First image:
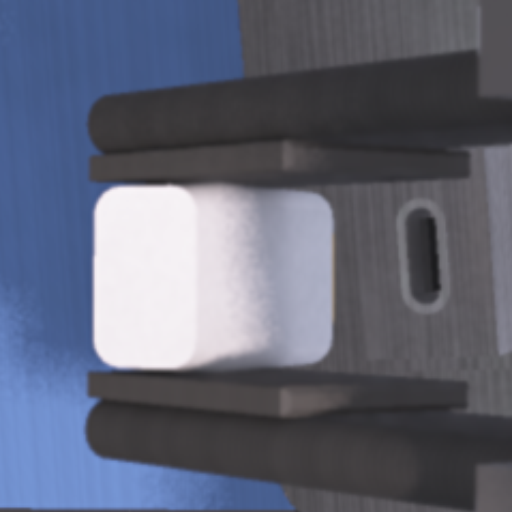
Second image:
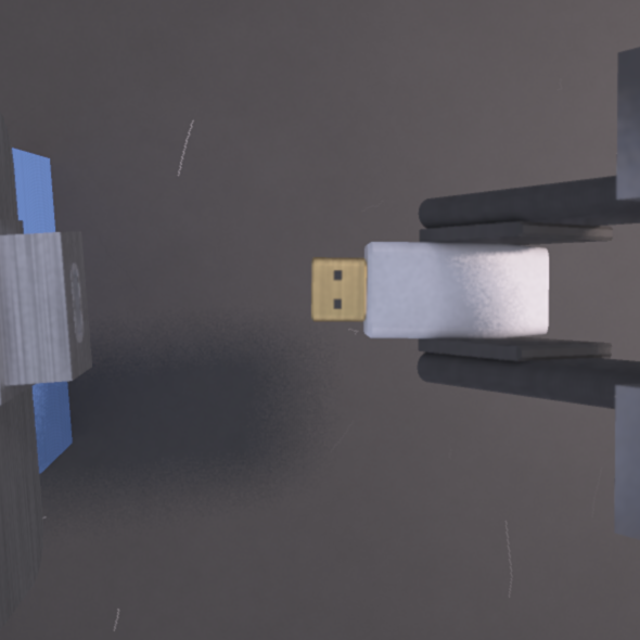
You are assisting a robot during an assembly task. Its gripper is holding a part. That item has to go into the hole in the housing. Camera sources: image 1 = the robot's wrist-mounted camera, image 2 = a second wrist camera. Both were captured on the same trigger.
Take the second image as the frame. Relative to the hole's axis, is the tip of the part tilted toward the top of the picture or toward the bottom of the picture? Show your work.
Tip at (311, 289)
30 mm back along its center line: (539, 291)
If it were straight, that would be at (539, 274)
The difference has a component of 16.8 px toward the bottom of the picture
At about 7.59 px/mm, that's 16.8 / 7.59 = 2.2 mm
Its rear end leans asin(2.2 / 30) = 4° that way, so its tip points toward the top of the picture
Answer: Up

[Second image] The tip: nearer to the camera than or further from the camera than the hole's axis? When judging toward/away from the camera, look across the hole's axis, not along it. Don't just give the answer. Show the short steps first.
The second image: tip at (311, 289), hole at (77, 302)
The first image: tip at (319, 278), hole at (423, 256)
Let g be the gap along the axis, d the offset away from the second image's camera, and s the offset downward in the second image
s ≈ 0.2 mm
In the second image it looks 28.9 mm out along the axis: 0.98 g + 0.21 d = 28.9
In the first image it looks 7.9 mm out along the axis: 0.32 g + 0.93 d - 0.18 s = 7.9
Solving: g = 29.9 mm, d = -1.7 mm
Answer: Nearer
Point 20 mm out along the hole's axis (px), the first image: (344, 271)
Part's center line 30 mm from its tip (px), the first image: (146, 277)
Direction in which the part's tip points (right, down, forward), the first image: [0.49, 0.01, 0.87]
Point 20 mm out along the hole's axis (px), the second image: (234, 292)
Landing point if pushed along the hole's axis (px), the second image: (74, 304)
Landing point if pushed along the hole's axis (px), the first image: (442, 253)
